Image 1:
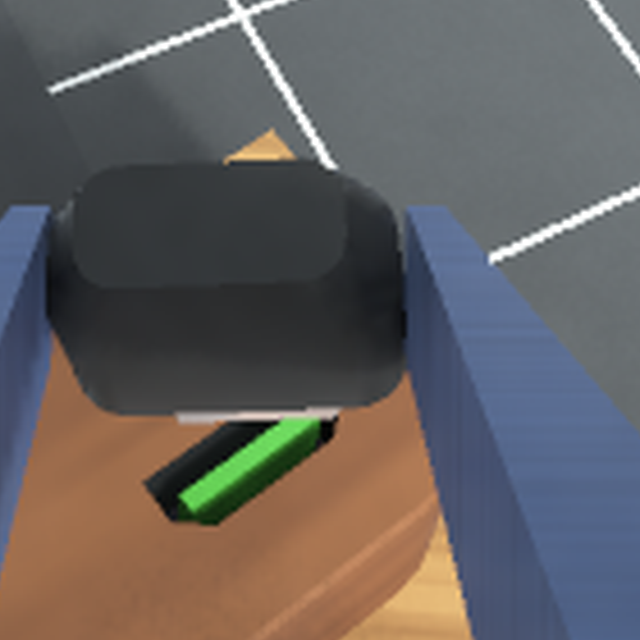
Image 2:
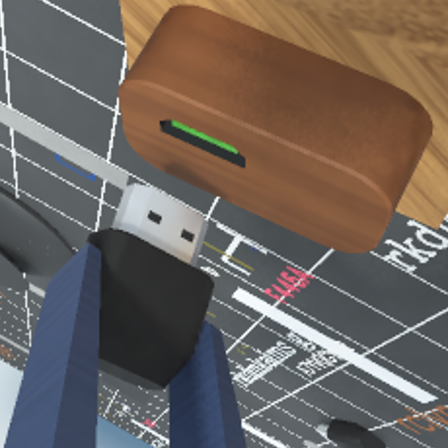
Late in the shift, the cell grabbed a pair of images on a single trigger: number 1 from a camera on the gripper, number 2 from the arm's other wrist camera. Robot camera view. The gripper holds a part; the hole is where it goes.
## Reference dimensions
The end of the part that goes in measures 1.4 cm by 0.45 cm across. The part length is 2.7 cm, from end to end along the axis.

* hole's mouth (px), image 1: [252, 450]
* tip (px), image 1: [256, 386]
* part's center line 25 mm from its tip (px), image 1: [212, 235]
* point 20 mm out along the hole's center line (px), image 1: [274, 317]
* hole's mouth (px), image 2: [202, 141]
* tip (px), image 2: [171, 203]
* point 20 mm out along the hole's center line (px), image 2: [139, 248]
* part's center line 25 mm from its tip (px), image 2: [119, 359]
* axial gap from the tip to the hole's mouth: 0.0115 m
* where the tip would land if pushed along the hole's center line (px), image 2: [206, 142]
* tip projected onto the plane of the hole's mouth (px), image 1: [245, 458]

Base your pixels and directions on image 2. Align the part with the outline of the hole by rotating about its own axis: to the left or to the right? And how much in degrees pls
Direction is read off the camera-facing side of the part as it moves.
left, 37 degrees

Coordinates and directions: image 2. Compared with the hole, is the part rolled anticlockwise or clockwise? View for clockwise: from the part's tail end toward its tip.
clockwise

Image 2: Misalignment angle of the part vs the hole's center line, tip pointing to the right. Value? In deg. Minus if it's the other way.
-11

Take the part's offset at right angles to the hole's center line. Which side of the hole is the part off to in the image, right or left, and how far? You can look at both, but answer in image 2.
Right, 0.7 mm

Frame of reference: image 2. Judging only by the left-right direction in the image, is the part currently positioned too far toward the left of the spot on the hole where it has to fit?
No
